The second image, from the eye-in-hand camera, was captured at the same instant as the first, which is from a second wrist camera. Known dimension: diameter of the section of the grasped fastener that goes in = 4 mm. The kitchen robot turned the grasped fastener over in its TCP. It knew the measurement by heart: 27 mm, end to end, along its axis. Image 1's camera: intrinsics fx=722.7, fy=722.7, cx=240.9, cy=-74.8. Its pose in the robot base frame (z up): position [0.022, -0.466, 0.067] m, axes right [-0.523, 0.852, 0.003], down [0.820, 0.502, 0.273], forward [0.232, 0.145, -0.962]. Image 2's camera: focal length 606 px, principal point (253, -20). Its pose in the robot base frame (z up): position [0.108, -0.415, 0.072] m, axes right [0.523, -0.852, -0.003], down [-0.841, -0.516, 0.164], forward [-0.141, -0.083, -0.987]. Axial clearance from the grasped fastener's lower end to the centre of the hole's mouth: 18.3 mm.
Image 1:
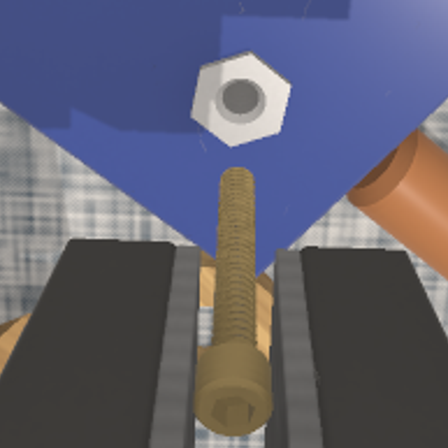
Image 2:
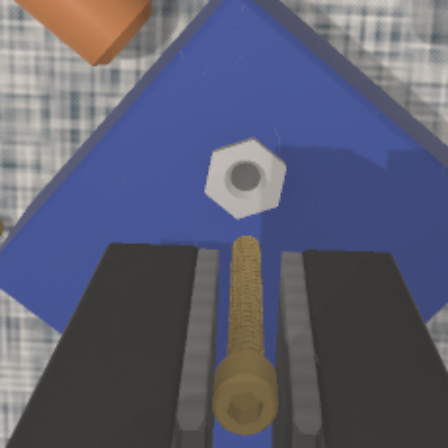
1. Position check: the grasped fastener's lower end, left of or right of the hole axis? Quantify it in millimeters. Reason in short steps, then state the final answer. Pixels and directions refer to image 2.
Tip at (246, 247), hole at (245, 179)
Gap along the axis ≈ 18.3 mm
Pushed straight in, it lands at (247, 182)
Its miss has a component of 2.5 px right
Scale that way ≈ 5.98 px/mm
Offset = 2.5 / 5.98 = 0.4 mm
So: right, 0.4 mm
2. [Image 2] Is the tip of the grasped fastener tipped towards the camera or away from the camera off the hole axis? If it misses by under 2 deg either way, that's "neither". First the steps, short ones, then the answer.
Tip at (246, 247)
20 mm back along its center line: (245, 352)
If it were straight, that would be at (243, 362)
The difference has a component of 9.2 px towards the camera
At about 8.44 px/mm, that's 9.2 / 8.44 = 1.1 mm
Its rear end leans asin(1.1 / 20) = 3° that way, so its tip points away from the camera
So: away
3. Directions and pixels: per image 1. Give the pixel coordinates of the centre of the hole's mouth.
(240, 101)
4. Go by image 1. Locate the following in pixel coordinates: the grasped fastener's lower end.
(237, 180)
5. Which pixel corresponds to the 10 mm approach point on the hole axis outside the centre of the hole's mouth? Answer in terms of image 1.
(240, 142)
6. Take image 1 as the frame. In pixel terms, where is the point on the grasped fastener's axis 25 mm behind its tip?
(233, 385)
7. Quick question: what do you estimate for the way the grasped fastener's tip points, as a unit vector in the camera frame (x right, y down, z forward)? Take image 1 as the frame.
[0.01, -0.33, 0.95]
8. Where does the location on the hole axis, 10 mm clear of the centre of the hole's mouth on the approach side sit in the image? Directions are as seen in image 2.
(244, 212)
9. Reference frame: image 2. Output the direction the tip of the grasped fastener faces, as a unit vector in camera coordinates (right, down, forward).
[-0.01, -0.11, 0.99]
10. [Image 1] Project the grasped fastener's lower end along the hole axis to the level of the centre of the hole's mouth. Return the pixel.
(237, 98)
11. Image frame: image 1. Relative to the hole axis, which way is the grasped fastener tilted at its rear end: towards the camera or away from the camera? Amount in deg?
away, 3 deg
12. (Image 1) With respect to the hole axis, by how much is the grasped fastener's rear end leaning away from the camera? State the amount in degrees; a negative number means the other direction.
3
